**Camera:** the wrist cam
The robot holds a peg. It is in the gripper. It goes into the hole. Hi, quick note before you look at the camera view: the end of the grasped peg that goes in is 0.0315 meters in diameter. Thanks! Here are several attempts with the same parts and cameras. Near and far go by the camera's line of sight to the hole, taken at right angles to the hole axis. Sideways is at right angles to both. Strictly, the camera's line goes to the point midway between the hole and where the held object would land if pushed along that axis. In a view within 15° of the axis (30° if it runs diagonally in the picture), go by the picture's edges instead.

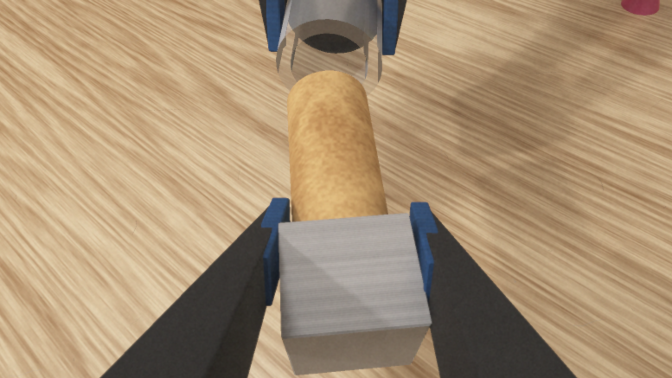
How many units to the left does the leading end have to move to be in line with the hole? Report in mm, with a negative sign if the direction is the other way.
0.6
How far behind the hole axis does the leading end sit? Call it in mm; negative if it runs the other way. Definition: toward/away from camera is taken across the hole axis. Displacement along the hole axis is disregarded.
2.4
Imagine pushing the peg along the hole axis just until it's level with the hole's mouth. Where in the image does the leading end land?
(330, 72)
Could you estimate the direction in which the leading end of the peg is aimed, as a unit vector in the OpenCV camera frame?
[-0.09, -0.84, 0.54]

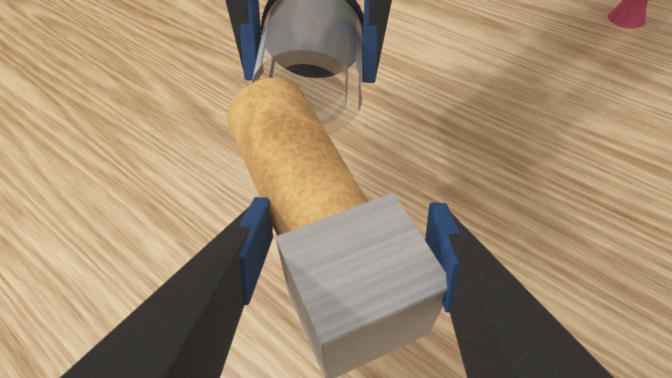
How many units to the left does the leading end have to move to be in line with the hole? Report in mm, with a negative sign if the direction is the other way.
-14.5
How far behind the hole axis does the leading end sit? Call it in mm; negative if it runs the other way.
4.3
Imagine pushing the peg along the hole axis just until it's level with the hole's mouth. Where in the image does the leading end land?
(269, 99)
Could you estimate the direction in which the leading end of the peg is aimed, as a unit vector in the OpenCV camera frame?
[-0.41, -0.76, 0.50]

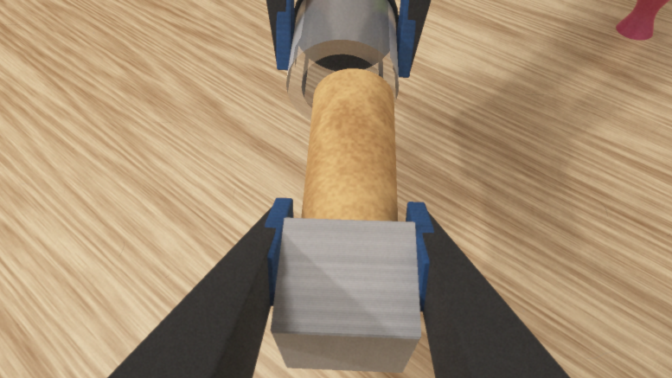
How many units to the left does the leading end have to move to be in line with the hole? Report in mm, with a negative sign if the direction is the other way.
4.5
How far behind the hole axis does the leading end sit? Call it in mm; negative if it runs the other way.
3.1
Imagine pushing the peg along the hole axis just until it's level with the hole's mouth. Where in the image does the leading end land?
(353, 96)
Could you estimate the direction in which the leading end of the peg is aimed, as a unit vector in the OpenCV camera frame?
[0.04, -0.85, 0.53]

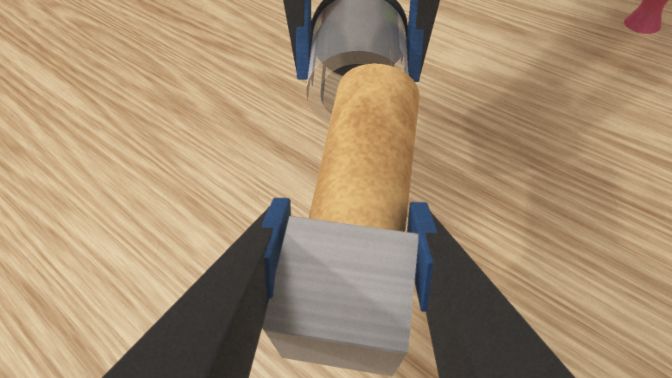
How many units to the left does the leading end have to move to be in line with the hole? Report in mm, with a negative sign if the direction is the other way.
8.2
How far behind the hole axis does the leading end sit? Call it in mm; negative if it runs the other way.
-12.0
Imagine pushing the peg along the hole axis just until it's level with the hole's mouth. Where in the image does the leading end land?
(377, 71)
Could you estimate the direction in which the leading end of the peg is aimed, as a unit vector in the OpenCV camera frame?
[0.16, -0.87, 0.46]

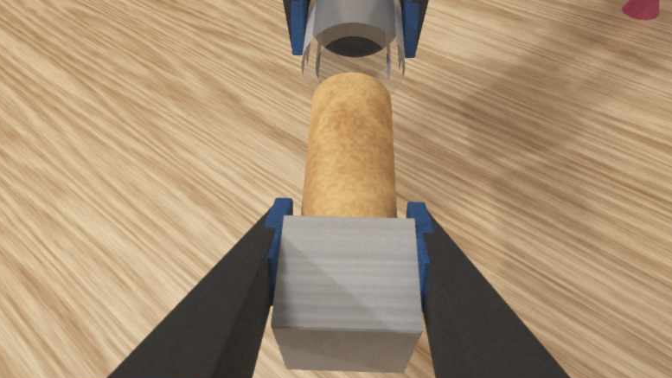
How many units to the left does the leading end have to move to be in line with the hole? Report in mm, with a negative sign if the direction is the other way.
-0.2
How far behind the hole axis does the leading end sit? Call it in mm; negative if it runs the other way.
0.1
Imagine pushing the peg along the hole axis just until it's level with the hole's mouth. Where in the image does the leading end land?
(352, 70)
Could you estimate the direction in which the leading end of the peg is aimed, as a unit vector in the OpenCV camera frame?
[0.03, -0.83, 0.56]

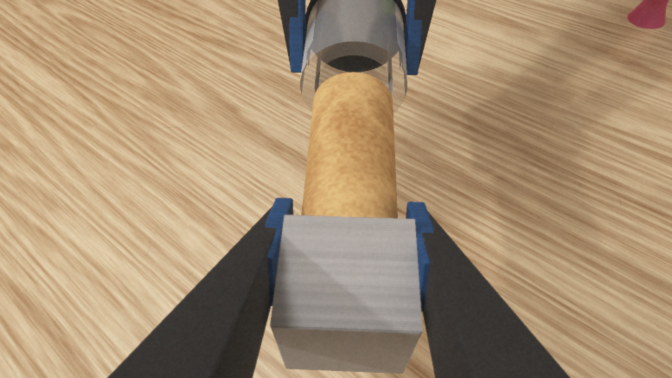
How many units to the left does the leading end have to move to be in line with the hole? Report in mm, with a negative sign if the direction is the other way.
0.0
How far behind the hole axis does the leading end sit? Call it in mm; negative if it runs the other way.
0.0
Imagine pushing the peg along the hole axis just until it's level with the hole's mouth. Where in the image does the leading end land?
(353, 88)
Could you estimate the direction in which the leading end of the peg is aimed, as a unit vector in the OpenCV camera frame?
[0.04, -0.83, 0.56]

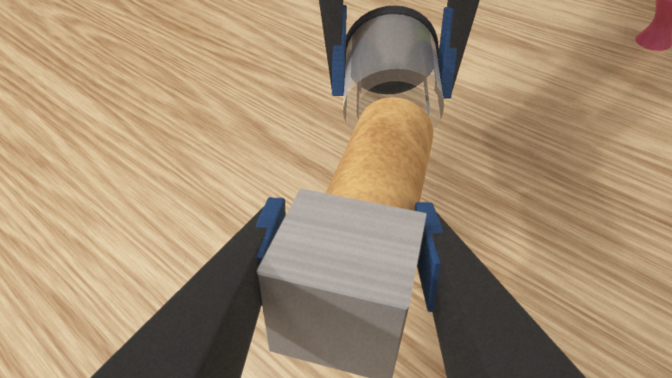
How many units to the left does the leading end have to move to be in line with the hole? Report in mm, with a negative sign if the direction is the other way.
0.3
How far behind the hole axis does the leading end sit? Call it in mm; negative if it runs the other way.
-2.2
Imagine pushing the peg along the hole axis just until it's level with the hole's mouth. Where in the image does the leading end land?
(393, 107)
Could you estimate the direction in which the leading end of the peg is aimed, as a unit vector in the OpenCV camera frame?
[0.26, -0.66, 0.70]

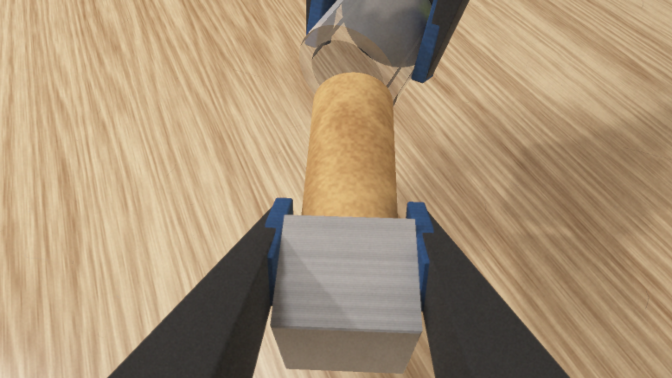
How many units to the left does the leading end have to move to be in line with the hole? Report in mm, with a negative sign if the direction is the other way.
8.4
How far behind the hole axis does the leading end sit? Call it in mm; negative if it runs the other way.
2.8
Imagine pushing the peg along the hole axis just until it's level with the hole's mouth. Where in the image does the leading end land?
(360, 94)
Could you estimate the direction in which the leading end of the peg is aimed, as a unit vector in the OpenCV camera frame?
[0.04, -0.83, 0.56]
